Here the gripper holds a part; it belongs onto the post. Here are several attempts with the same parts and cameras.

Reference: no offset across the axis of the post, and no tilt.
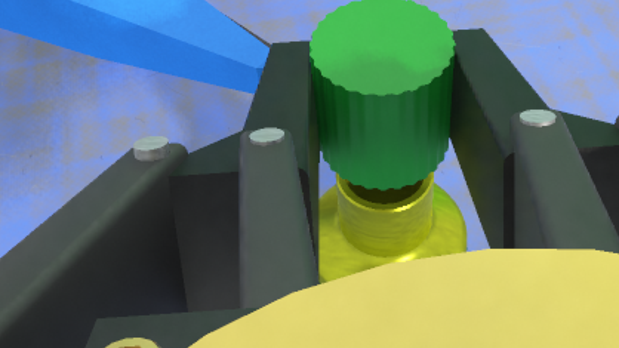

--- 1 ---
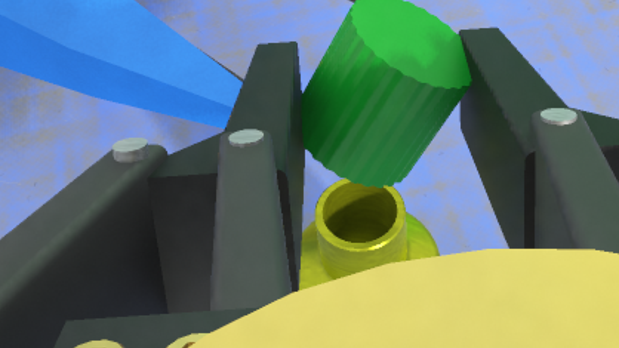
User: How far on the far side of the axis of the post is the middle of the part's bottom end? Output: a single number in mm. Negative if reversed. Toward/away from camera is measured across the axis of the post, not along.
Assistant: -2.3
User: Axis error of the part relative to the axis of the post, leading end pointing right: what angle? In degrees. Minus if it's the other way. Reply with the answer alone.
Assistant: -30
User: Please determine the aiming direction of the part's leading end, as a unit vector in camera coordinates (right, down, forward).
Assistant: [-0.43, 0.73, 0.54]
